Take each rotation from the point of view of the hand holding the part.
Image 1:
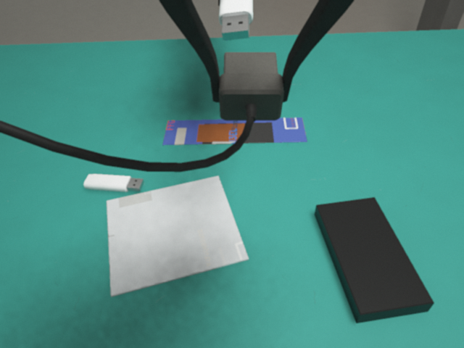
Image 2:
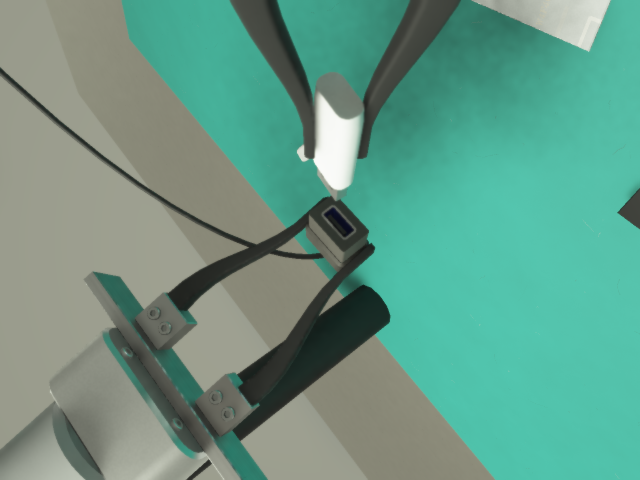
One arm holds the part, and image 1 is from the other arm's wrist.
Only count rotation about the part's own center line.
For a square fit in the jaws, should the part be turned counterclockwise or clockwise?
clockwise
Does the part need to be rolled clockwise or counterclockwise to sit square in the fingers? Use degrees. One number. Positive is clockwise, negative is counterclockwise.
32
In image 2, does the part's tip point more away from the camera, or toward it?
away
